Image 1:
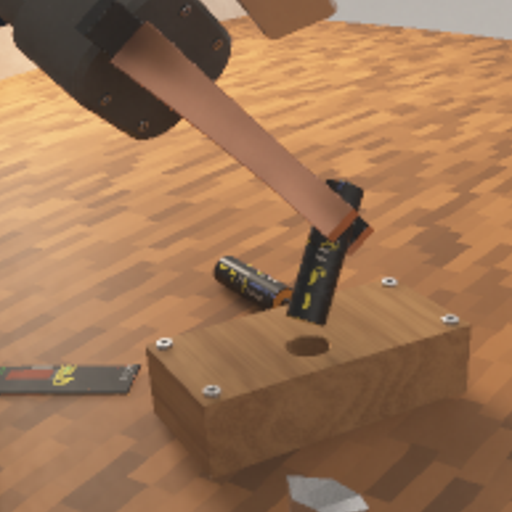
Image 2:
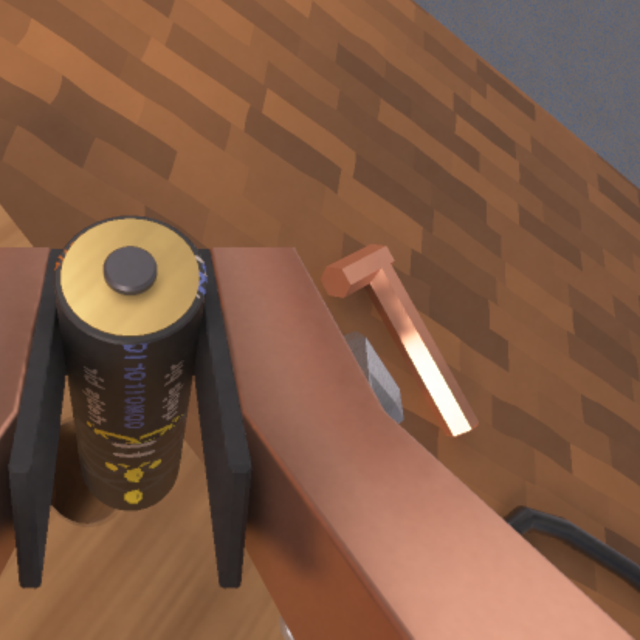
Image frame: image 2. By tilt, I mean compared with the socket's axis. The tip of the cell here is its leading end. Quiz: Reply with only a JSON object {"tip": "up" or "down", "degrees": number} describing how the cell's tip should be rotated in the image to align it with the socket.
{"tip": "up", "degrees": 19}
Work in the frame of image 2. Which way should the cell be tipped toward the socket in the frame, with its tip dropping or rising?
rising
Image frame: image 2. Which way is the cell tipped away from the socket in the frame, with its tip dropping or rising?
dropping
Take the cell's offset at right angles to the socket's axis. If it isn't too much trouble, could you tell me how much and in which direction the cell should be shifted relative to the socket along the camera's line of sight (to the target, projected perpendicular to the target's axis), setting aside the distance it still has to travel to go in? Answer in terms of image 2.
1 mm toward the camera
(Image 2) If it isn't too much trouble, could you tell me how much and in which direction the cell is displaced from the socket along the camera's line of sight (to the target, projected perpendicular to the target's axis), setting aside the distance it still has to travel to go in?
1 mm away from the camera
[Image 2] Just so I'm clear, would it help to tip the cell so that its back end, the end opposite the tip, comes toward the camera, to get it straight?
No
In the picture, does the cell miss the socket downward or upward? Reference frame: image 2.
It misses downward in the picture.
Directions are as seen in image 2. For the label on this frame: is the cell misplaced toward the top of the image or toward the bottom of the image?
Bottom
